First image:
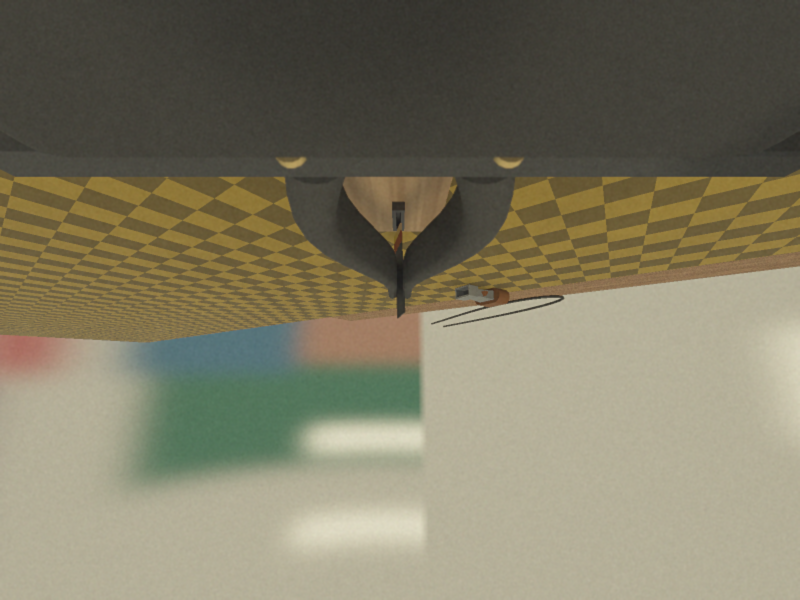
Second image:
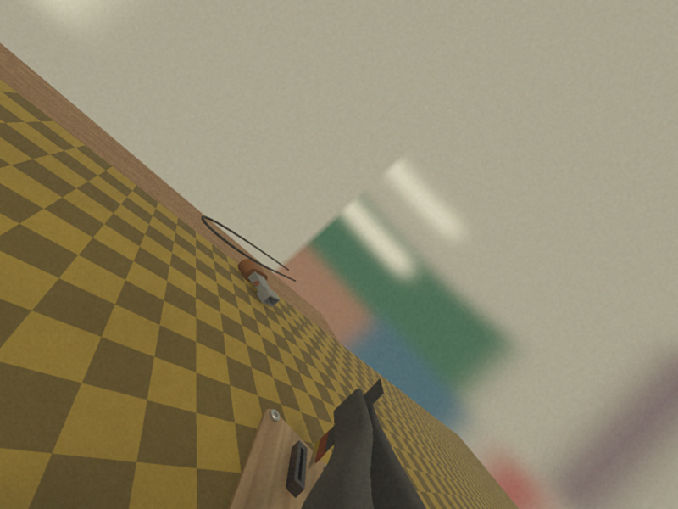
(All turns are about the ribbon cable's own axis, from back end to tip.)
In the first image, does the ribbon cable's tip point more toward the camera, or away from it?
Away

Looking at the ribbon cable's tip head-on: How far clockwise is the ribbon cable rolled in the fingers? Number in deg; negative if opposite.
-12

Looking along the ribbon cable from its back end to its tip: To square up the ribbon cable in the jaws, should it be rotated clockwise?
No
